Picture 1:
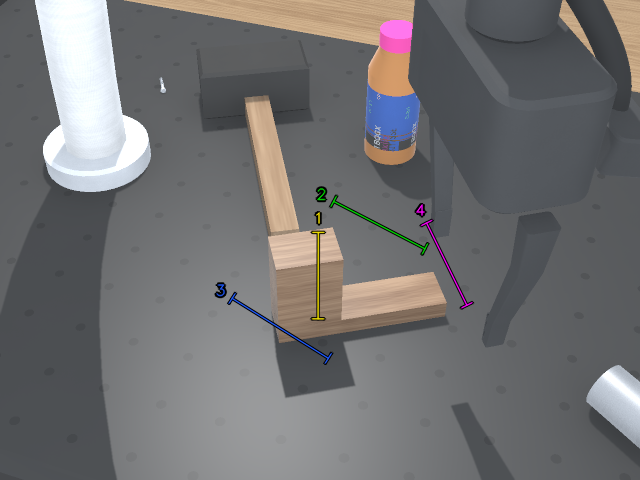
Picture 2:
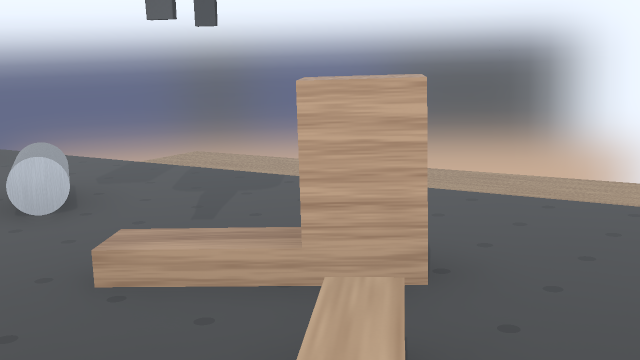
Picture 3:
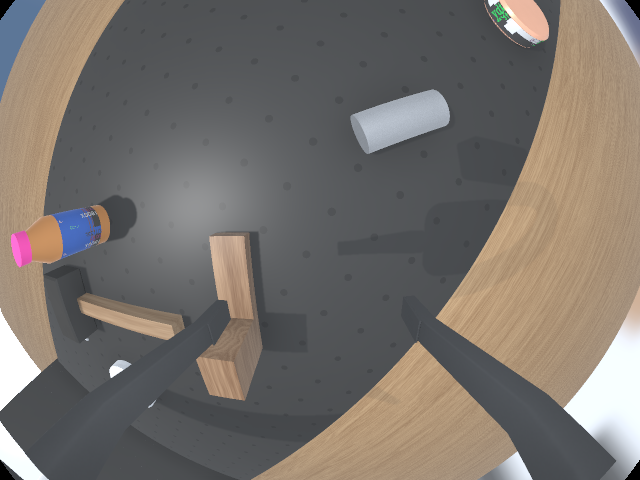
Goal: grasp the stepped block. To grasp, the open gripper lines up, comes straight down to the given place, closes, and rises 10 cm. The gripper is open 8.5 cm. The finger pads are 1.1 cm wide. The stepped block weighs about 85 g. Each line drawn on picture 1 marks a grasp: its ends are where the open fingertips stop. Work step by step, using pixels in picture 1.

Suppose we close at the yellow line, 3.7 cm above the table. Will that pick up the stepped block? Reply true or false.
Open fingertips: [318, 318] and [318, 232]
Way in: clear.
The fingers overlap it by 3.7 cm from their tips.
Width at the pads: 3.3 cm
Once gripped, the pads press on it about 5° from head-on.
Weight: about 85 g
Center of mass: [326, 290], 0.6 cm horizontally from the middle of where it's gripped
The pads can hold that.
Answer: true
